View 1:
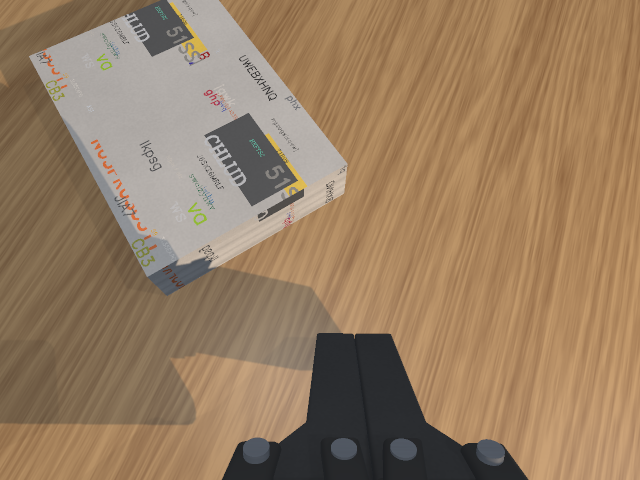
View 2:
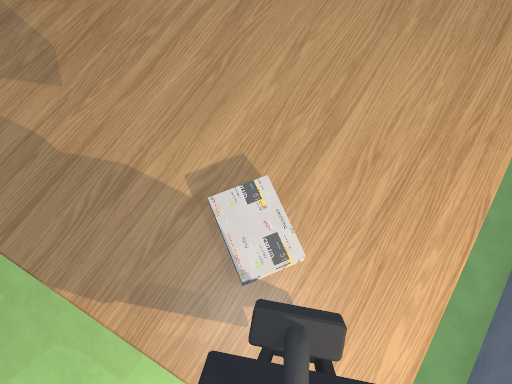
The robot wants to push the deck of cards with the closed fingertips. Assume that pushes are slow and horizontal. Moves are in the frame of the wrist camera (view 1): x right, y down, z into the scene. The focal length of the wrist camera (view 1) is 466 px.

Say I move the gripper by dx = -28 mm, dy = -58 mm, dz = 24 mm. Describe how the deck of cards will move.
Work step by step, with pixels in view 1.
The push goes from (353, 359) to (260, 159).
In view 1, it goes mostly up.
The center of mass is at (187, 125).
The push's line passes right of the center of mass.
Pushing up, right of the center of mass, turns it counterclockwise.
Answer: It slides, and turns counterclockwise by about 10° (seen from above).

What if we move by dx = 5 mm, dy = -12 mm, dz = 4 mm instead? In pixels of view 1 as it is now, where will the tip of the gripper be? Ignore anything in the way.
(372, 312)
